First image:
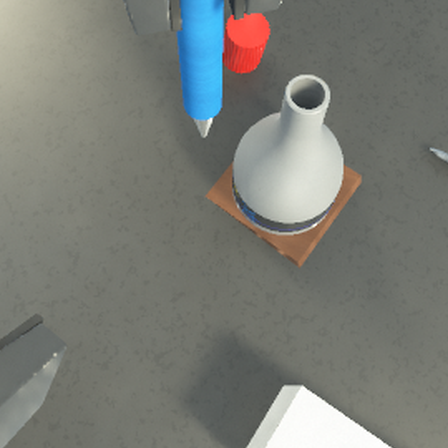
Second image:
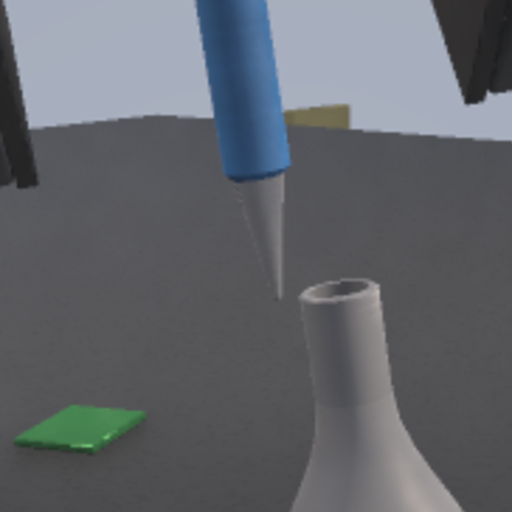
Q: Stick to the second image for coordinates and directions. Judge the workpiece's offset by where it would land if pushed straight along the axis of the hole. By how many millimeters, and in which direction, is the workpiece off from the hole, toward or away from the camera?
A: 32.3 mm toward the camera

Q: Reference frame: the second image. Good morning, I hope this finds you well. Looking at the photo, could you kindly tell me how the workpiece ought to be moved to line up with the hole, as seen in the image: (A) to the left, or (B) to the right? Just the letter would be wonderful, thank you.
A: B

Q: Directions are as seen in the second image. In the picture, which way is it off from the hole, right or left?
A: left
